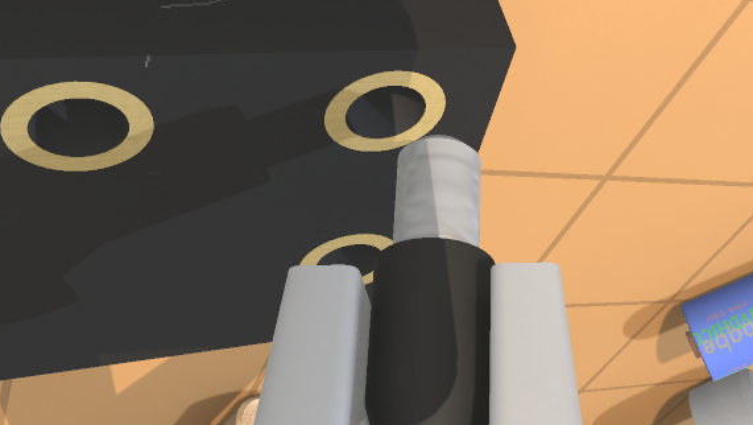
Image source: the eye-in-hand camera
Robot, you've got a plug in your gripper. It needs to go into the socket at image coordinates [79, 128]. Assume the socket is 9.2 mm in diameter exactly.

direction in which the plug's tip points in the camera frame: [-0.04, -0.89, 0.46]
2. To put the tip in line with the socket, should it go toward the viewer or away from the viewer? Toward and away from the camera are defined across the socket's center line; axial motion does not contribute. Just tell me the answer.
toward
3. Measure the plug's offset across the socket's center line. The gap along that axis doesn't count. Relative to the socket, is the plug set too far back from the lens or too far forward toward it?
Too far back from the lens, 2.7 mm.
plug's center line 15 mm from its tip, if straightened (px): [479, 269]
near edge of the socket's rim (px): [65, 98]
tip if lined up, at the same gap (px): [90, 204]
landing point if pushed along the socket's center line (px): [418, 85]
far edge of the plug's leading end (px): [440, 167]
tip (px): [440, 151]
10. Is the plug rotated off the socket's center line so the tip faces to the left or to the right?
right
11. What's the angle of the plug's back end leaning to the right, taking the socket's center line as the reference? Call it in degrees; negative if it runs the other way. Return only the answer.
-17
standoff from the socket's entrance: 9.3 mm
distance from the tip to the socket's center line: 34.3 mm
